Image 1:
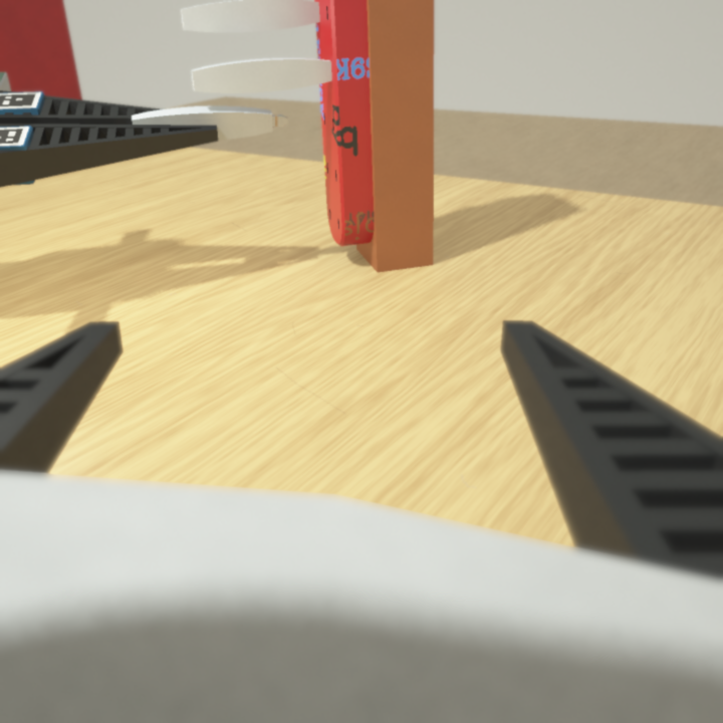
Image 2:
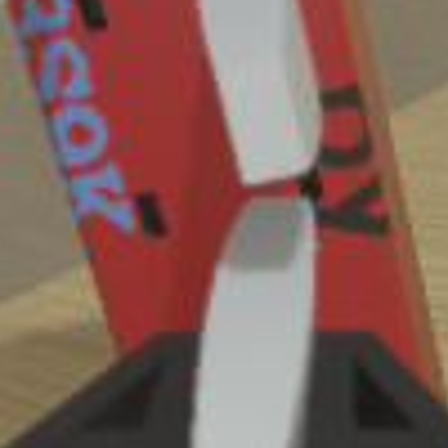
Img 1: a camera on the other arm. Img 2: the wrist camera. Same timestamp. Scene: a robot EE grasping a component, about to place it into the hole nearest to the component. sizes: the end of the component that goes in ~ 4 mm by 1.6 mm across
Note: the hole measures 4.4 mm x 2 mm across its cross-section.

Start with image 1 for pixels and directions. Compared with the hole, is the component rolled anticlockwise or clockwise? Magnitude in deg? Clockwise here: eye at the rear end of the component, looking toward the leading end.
15° clockwise
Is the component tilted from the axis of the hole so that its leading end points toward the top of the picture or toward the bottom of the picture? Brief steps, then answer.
Leading end at (287,120)
30 mm back along its center line: (203,123)
If it were straight, that would be at (204,127)
The difference has a component of 3.9 px toward the top of the picture
At about 2.95 px/mm, that's 3.9 / 2.95 = 1.3 mm
Its rear end leans asin(1.3 / 30) = 2° that way, so its leading end points toward the bottom of the picture
Answer: down
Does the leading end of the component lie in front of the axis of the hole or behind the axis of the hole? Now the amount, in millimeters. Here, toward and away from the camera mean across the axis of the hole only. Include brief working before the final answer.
Image 1: leading end at (287,120), hole at (333,124)
Image 2: leading end at (284,215), hole at (308,179)
Let g be the gap along the axis, d the offset away from image 1's camera, and s the offset downward in image 1
s ≈ -3.0 mm
In image 1 it looks 16.5 mm out along the axis: 0.97 g + 0.22 d = 16.5
In image 2 it looks -2.2 mm across the axis (right is positive): -0.96 d + 0.27 s = -2.2
Solving: g = 16.7 mm, d = 1.4 mm
Answer: 1.4 mm behind
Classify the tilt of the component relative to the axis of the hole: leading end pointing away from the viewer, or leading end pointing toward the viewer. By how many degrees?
3° toward
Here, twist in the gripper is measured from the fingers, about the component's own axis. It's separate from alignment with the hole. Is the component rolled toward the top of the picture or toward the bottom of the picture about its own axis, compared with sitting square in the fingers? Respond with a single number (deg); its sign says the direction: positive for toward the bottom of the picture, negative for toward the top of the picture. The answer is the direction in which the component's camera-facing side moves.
3
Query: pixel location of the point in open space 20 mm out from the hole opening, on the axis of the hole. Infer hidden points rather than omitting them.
(279,129)
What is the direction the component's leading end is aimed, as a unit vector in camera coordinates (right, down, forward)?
[0.98, -0.10, 0.18]
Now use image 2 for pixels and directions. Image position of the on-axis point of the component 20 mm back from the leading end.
(271,305)
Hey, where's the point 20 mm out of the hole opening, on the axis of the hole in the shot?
(318,256)
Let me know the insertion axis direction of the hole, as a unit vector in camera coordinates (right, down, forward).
[-0.06, -0.42, 0.90]
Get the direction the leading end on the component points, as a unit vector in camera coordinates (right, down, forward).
[0.00, -0.41, 0.91]
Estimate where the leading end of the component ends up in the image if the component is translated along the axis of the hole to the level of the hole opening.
(280,155)
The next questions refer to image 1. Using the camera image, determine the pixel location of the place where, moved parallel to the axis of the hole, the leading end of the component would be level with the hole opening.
(331,116)
